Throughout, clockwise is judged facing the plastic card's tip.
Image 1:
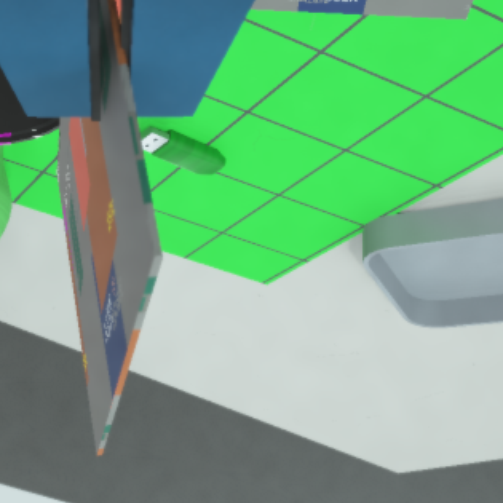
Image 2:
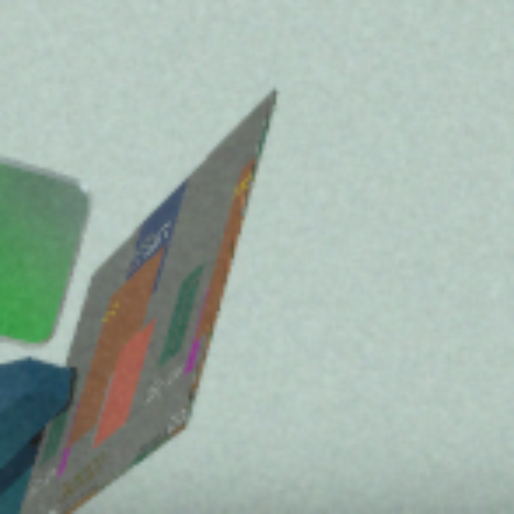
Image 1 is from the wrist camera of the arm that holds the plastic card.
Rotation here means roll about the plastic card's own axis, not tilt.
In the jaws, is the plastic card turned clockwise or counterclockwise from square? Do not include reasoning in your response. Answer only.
Clockwise
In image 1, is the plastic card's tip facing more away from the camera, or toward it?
Away
